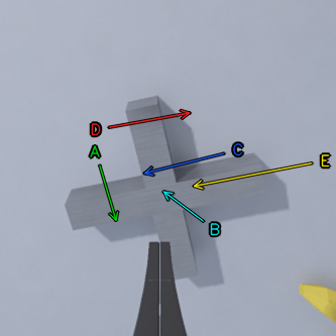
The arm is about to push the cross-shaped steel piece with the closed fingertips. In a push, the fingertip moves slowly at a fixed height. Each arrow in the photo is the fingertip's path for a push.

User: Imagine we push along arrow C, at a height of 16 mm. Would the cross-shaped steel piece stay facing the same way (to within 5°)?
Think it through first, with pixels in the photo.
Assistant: The push goes from (223, 153) to (144, 173).
In the photo, it goes mostly left.
The center of mass is at (163, 191).
The push's line passes above the center of mass.
Pushing left, above the center of mass, turns it counterclockwise.
Answer: No
